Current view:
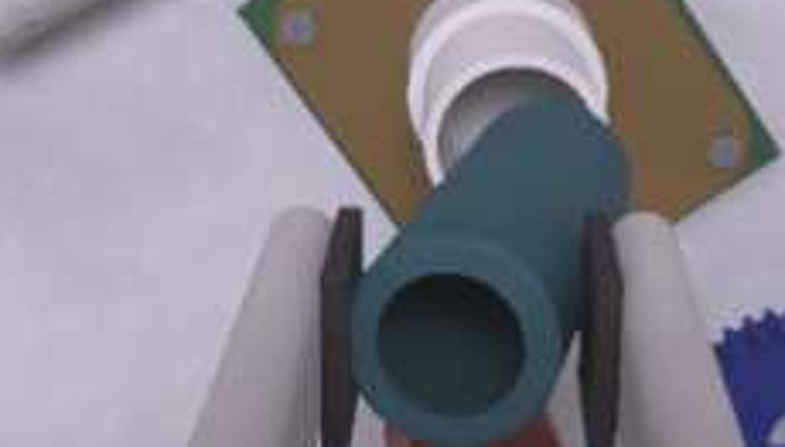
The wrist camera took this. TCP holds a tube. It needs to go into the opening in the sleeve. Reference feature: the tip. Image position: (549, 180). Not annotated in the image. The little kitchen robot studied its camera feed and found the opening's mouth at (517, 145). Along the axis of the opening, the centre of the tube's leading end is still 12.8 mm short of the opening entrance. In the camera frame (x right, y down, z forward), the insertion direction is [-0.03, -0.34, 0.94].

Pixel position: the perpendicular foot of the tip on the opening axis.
(523, 176)
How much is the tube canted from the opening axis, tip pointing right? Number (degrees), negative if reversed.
11
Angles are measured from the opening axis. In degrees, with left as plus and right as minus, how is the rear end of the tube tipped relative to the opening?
+11°
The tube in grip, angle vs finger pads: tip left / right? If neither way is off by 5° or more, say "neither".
right
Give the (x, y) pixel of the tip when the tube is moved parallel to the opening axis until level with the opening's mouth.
(541, 149)
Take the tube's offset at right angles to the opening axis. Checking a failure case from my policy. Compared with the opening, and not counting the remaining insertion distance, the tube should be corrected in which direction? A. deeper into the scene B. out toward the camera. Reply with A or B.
B
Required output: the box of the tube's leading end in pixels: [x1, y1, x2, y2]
[468, 99, 631, 259]
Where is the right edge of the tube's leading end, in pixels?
(629, 166)
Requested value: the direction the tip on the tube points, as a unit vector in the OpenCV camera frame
[0.18, -0.27, 0.95]
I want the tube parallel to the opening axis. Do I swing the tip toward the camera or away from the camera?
toward
